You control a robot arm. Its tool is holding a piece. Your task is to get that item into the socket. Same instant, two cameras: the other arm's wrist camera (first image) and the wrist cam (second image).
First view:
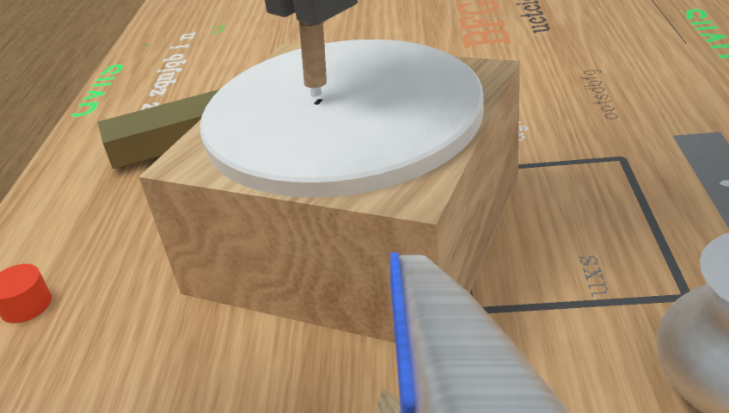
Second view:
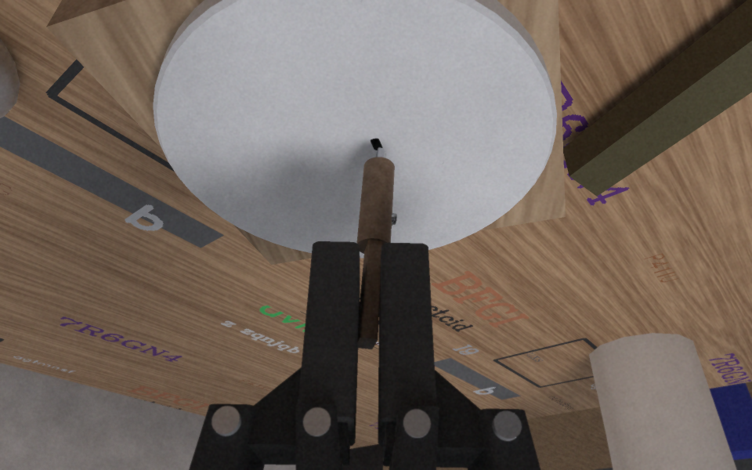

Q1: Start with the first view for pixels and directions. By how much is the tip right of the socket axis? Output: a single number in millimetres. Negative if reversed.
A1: 0

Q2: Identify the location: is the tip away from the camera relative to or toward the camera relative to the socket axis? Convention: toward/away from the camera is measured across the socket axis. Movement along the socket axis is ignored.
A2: Away

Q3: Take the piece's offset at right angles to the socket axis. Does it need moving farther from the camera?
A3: No.

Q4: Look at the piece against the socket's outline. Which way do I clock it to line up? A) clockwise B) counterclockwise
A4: B

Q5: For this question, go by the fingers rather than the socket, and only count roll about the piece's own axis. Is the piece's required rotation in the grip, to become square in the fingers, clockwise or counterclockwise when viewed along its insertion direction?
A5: Counterclockwise

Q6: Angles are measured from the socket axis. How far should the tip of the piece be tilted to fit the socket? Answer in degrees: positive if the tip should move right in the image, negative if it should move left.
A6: +5°

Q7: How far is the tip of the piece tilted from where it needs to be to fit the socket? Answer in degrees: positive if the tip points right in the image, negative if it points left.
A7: -5°
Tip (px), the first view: (316, 95)
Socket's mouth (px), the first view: (318, 101)
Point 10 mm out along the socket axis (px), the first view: (313, 76)
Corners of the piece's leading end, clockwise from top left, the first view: (310, 95), (318, 92), (322, 94), (313, 97)
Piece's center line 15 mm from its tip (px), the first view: (313, 55)
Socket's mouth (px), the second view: (376, 144)
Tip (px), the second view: (380, 152)
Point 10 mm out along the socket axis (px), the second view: (376, 174)
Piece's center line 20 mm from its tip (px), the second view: (375, 220)
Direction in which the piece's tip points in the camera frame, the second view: [0.06, -0.87, 0.49]
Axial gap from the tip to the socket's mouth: 2 mm
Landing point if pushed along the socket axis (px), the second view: (380, 145)
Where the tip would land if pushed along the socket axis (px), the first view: (317, 100)

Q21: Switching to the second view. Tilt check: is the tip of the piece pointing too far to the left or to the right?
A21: right

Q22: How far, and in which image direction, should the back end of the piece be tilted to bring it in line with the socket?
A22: 3° to the right
